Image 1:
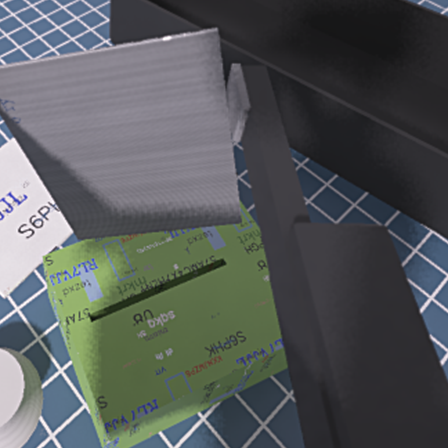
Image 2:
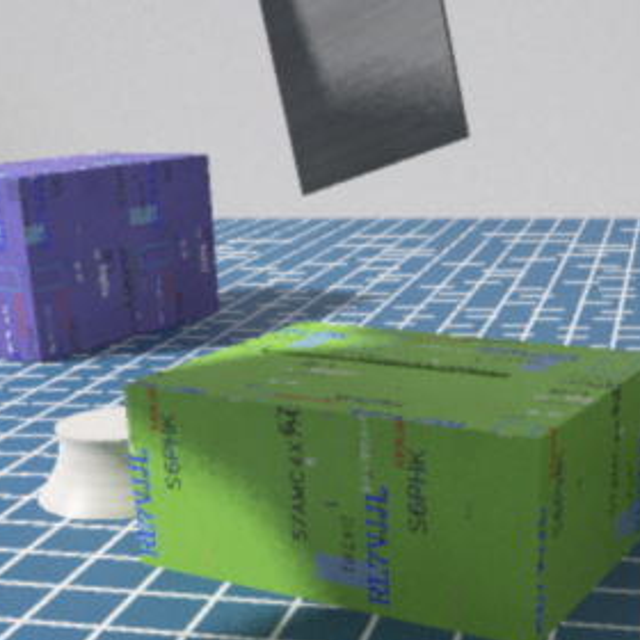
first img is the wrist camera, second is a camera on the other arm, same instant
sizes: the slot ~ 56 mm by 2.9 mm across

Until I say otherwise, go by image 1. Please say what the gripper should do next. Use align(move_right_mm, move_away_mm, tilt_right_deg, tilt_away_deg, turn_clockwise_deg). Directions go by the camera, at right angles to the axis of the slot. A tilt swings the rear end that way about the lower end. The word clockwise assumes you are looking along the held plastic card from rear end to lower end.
align(3.8, -2.5, 13, 6, -24)
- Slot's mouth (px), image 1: (159, 288)
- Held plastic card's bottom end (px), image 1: (157, 231)
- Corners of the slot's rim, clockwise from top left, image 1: (88, 314), (223, 257), (227, 264), (91, 322)
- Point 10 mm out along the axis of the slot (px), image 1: (162, 276)
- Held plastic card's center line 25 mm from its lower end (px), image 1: (143, 192)
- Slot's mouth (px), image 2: (379, 362)
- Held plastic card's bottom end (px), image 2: (378, 169)
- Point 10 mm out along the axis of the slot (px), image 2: (378, 311)
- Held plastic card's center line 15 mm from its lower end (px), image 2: (361, 88)
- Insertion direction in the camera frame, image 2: [0.03, 0.93, 0.37]
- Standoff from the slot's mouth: 36.1 mm
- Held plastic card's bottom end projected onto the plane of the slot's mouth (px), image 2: (382, 357)
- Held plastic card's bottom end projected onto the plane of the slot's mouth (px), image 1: (150, 280)
